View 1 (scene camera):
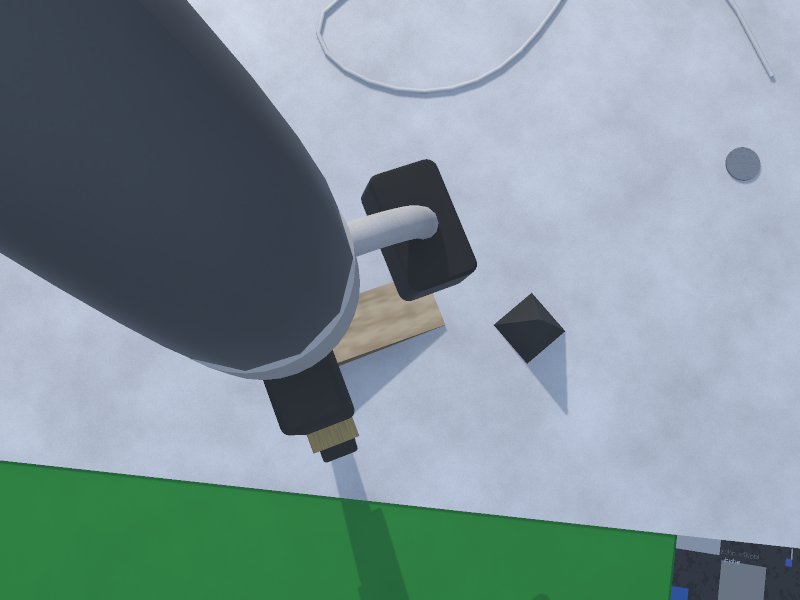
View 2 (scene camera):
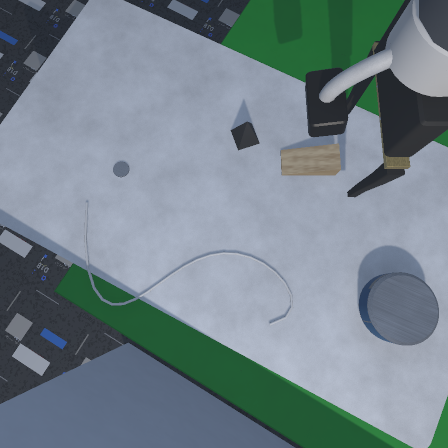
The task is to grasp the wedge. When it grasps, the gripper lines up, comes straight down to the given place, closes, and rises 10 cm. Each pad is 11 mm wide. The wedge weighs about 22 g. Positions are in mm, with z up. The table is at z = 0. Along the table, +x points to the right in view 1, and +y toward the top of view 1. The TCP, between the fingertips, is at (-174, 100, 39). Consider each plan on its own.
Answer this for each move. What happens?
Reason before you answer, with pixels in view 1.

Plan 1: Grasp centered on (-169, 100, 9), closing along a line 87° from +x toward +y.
Open fingertips: (317, 427) and (329, 258)
Their height above the table: 9 mm
Way in: clear.
The fingers overlap it by 15 mm from their tips.
They meet a corner or a slope.
That's too steep for friction to hold.
Answer: It slips out as the fingers close.

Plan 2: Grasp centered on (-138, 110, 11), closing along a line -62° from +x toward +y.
Open fingertips: (333, 252) and (413, 401)
Their height above the table: 11 mm
Way in: clear.
The fingers overlap it by 6 mm from their tips.
Width at the pads: 37 mm
Once gripped, the pads press on it about 5° from head-on.
Weight: about 22 g
Center of mass: (365, 323), 4 mm horizontally from the middle of where it's gripped
The pads can hold that.
Answer: It's held firmly, and lifts cleanly.

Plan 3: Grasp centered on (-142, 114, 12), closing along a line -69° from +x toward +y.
Open fingertips: (336, 240) and (396, 397)
Their height above the table: 12 mm
Way in: clear.
The fingers overlap it by 6 mm from their tips.
Width at the pads: 36 mm
Once gripped, the pads press on it head-on.
Weight: about 22 g
Center of mass: (365, 323), 2 mm horizontally from the middle of where it's gripped
The pads can hold that.
Answer: It's held firmly, and lifts cleanly.

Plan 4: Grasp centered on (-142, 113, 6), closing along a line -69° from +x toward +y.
Open fingertips: (337, 244) and (397, 399)
Their height above the table: 6 mm
Way in: clear.
The fingers overlap it by 11 mm from their tips.
Width at the pads: 36 mm
Once gripped, the pads press on it head-on.
Weight: about 22 g
Center of mass: (365, 323), 1 mm horizontally from the middle of where it's gripped
The pads can hold that.
Answer: It's held firmly, and lifts cleanly.

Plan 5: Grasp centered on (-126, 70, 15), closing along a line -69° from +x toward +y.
Open fingertips: (360, 308) and (422, 471)
Their height above the table: 15 mm
Way in: a finger hits the wedge at (352, 310).
Answer: A finger hits the wedge on the way in.

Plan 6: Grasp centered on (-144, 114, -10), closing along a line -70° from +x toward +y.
Open fingertips: (336, 247) and (391, 400)
Their height above the table: -10 mm
Way in: a finger hits the table at (399, 397).
Answer: A finger hits the table on the way in.

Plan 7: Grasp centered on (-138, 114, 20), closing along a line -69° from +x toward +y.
Open fingertips: (341, 237) and (402, 396)
Their height above the table: 20 mm
Way in: clear.
Between the pads: nothing. They close 3 mm short of it.
Answer: The fingers miss it, and close on air.

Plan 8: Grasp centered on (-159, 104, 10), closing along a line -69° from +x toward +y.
Open fingertips: (310, 257) and (369, 414)
Their height above the table: 10 mm
Way in: clear.
The fingers overlap it by 13 mm from their tips.
Width at the pads: 36 mm
Once gripped, the pads press on it head-on.
Weight: about 22 g
Center of mass: (365, 323), 18 mm horizontally from the middle of where it's gripped
The pads can hold that.
Answer: It's held firmly, and lifts cleanly.
